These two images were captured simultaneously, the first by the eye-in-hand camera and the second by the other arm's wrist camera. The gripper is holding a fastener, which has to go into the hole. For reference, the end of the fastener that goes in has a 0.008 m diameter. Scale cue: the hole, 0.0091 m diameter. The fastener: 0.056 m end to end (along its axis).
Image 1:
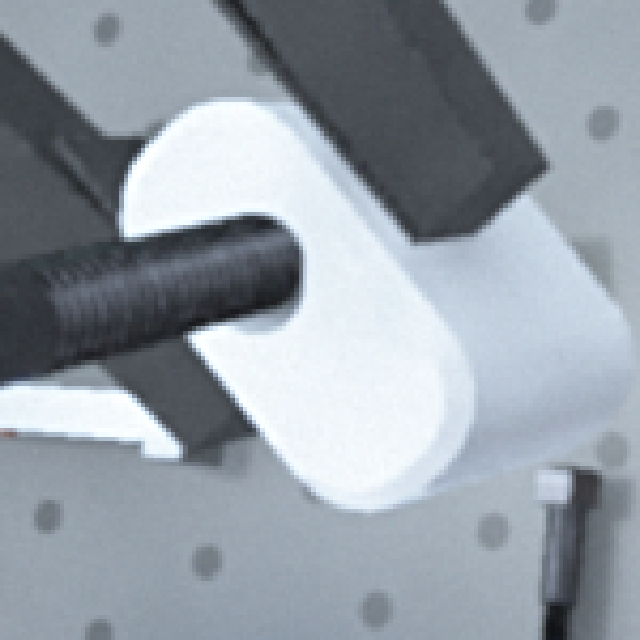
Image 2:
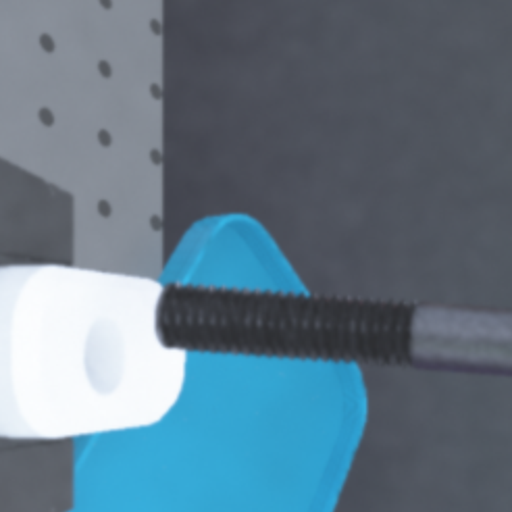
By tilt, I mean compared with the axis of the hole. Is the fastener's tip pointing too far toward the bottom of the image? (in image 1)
No
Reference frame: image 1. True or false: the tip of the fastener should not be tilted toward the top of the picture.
True
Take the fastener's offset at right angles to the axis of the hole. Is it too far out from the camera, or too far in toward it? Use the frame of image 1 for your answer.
Too far in toward the camera, 4.7 mm.
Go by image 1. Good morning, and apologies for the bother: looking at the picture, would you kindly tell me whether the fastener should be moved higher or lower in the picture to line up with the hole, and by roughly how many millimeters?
Lower, by 1.3 mm
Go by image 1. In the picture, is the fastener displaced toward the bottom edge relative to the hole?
No
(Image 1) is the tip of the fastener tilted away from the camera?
no
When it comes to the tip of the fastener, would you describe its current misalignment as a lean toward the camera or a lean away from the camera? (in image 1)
Toward
